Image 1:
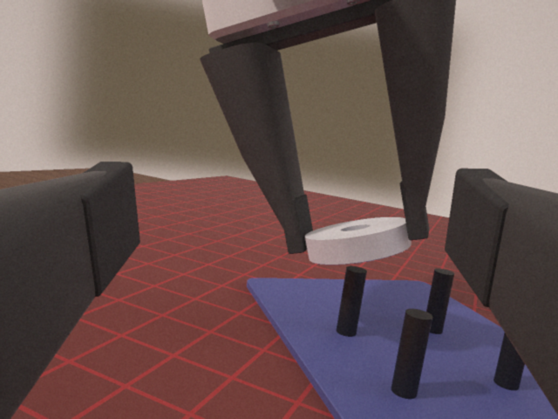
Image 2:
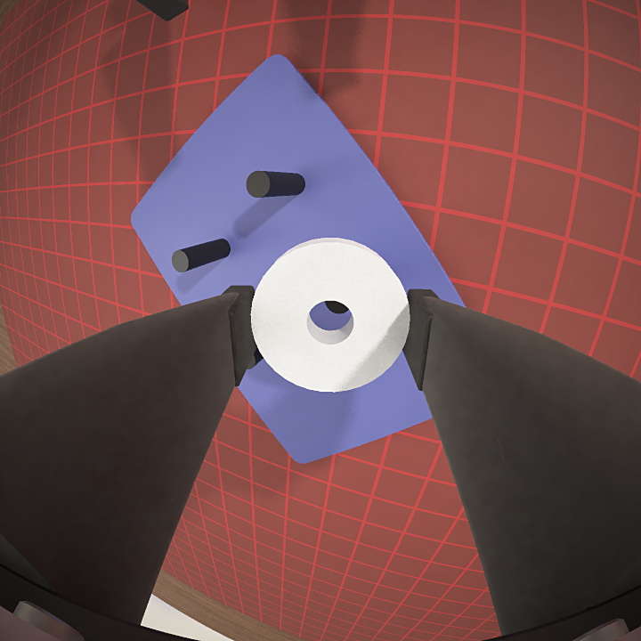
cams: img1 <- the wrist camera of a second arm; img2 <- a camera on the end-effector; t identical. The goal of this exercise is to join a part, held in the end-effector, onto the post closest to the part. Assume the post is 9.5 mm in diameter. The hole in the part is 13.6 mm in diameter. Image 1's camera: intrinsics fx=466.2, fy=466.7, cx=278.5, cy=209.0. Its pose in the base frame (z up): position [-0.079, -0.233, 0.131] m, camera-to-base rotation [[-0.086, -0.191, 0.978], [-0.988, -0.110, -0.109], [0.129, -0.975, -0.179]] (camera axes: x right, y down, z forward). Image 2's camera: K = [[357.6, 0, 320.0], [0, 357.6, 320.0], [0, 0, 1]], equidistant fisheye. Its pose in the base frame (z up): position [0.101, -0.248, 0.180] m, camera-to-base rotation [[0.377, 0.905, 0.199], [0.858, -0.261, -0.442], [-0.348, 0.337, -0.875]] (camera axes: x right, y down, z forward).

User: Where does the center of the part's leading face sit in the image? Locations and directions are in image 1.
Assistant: [359, 251]
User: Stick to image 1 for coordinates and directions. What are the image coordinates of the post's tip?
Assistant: [356, 269]
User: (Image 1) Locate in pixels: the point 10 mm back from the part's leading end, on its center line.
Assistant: [355, 229]
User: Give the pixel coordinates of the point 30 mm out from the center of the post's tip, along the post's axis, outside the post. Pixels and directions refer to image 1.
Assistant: [367, 204]
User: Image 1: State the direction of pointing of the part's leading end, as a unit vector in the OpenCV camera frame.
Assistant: [0.18, 0.98, 0.09]
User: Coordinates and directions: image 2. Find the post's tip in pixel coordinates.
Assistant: [337, 300]
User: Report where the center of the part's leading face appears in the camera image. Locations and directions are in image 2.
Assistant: [330, 310]
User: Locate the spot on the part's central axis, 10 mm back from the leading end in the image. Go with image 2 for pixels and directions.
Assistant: [330, 321]
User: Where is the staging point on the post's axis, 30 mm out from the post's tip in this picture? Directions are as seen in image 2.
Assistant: [302, 333]
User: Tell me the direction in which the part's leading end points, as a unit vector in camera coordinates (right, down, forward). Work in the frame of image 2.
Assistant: [0.03, -0.35, 0.94]
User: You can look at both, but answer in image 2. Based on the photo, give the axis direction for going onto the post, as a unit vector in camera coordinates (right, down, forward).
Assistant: [0.35, -0.34, 0.87]
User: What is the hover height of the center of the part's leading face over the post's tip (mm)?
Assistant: 8.4
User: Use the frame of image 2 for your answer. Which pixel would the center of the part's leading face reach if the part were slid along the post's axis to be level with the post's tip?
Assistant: [338, 302]
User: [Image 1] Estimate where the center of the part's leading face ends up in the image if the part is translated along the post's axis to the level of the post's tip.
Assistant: [356, 268]
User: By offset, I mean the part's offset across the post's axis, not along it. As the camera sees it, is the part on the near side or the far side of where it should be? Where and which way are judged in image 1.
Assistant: the far side
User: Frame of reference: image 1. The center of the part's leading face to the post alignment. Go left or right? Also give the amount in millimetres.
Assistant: 0.2 mm right
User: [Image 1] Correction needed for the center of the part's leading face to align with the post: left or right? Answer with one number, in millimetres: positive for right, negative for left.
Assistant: 0.2
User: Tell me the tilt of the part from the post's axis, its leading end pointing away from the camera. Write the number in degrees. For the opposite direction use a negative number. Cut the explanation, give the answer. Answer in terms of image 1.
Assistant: -1
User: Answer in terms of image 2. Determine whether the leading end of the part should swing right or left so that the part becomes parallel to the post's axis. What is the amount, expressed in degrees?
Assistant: 18° right
